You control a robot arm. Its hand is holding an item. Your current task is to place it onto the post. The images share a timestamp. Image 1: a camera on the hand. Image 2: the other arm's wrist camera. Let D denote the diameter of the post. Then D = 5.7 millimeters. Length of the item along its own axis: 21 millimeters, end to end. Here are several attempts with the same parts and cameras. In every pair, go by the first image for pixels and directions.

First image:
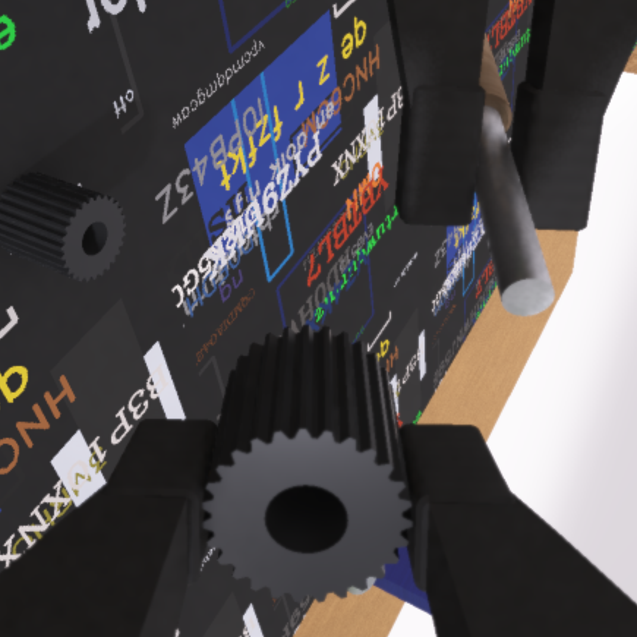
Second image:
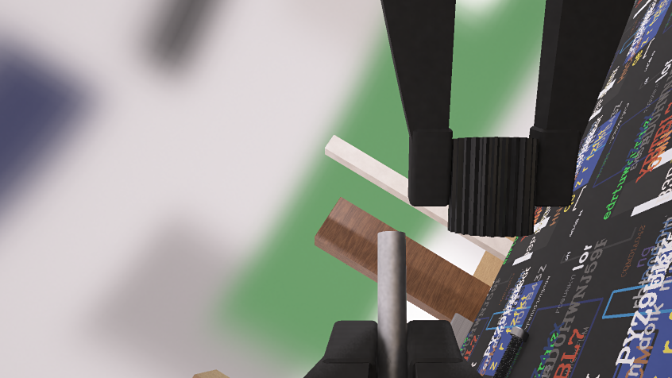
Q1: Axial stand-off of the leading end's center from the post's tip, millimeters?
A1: 3.6 mm

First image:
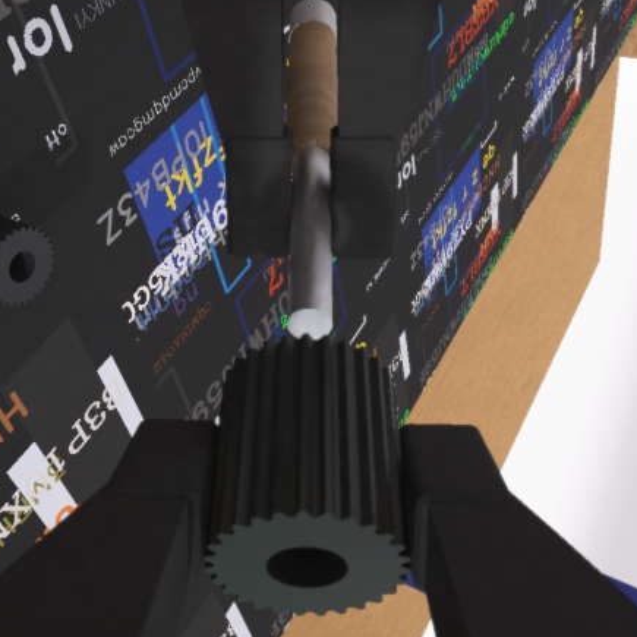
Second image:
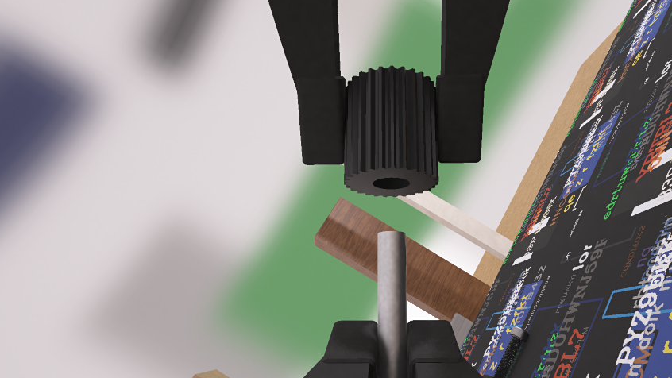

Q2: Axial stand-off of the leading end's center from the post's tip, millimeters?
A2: 10.7 mm
